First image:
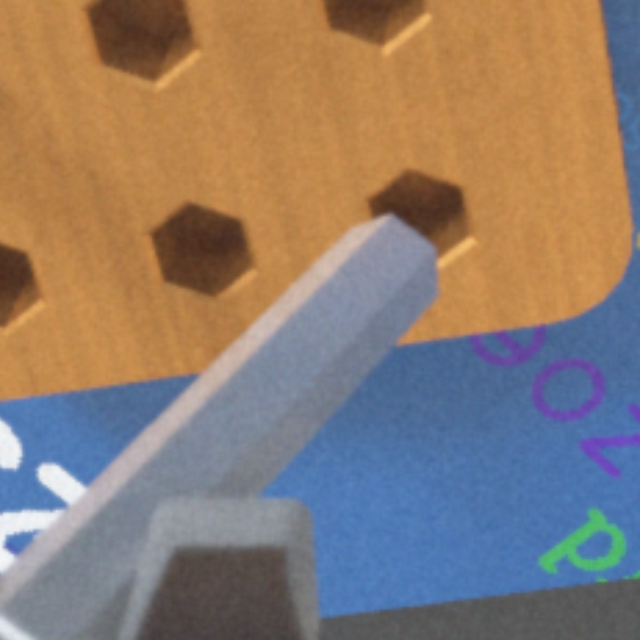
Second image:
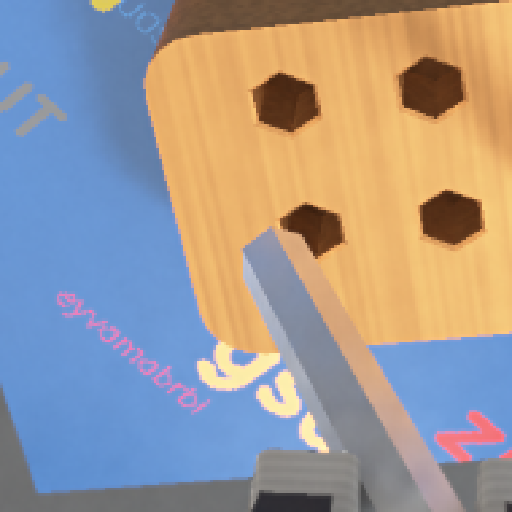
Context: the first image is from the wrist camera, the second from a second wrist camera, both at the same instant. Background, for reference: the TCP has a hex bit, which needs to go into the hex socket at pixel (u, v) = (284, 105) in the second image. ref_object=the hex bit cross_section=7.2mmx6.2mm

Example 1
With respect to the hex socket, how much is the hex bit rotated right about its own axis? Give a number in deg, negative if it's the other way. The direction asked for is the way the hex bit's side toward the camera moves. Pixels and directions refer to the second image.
9

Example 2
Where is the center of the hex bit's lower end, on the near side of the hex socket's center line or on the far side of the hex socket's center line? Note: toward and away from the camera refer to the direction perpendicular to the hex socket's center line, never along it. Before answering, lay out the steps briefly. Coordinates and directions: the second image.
The second image: leading end at [270, 254], hex socket at [284, 105]
The first image: leading end at [397, 259], hex socket at [419, 222]
Let g be the gap along the axis, d the offset away from the second image's camera, and s the offset to the right in the second image
s ≈ 1.6 mm
In the second image it looks 14.8 mm out along the axis: 0.55 g + 0.84 d - 0.01 s = 14.8
In the first image it looks 2.5 mm out along the axis: 0.45 g - 0.89 d - 0.06 s = 2.5
Solving: g = 17.7 mm, d = 6.0 mm
=> far side

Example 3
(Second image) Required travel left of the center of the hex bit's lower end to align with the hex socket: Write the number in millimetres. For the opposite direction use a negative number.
1.6

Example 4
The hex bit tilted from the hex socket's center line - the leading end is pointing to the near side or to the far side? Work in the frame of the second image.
far side

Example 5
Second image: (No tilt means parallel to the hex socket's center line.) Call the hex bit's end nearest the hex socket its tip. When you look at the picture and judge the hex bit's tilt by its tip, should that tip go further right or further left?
The tip should go further right.

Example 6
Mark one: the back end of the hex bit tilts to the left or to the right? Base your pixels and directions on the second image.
right
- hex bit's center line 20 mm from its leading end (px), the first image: [235, 428]
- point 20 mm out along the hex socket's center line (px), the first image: [406, 361]
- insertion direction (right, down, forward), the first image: [0.02, -0.51, 0.86]
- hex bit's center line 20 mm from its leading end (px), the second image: [340, 381]
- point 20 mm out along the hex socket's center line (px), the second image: [261, 216]
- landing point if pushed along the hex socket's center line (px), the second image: [289, 152]
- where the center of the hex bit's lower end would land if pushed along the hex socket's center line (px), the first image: [410, 143]
